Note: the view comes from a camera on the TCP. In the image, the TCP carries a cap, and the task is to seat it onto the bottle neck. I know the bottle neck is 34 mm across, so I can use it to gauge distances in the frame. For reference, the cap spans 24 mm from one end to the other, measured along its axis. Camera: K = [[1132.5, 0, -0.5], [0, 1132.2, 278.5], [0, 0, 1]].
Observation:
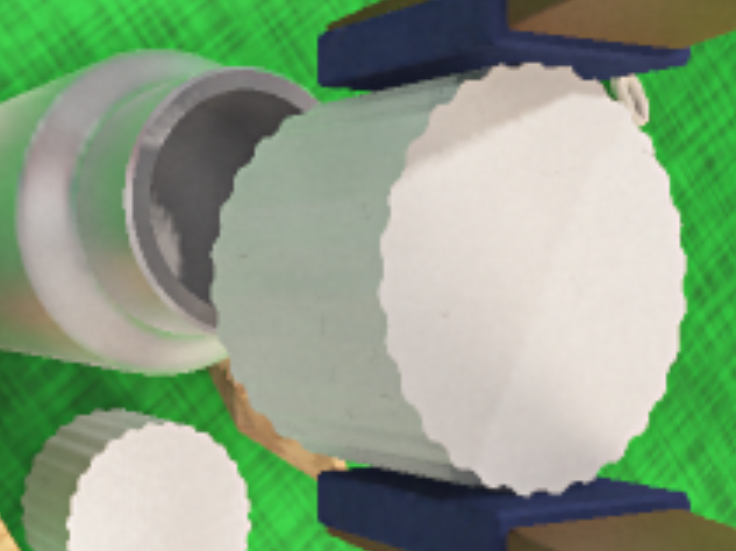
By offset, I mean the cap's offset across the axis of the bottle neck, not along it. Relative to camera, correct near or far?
Near
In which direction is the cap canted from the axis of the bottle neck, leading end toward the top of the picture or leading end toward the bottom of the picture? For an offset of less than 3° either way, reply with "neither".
neither
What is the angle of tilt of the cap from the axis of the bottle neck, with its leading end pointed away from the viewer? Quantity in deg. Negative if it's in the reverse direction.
-5
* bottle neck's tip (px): (250, 202)
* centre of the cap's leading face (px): (358, 279)
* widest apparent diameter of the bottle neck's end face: 263 px
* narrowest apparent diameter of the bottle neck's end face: 227 px
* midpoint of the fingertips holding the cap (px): (406, 278)
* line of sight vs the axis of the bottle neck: 32°
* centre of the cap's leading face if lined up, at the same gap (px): (321, 194)
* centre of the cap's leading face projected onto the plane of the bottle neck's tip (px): (285, 279)
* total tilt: 5°
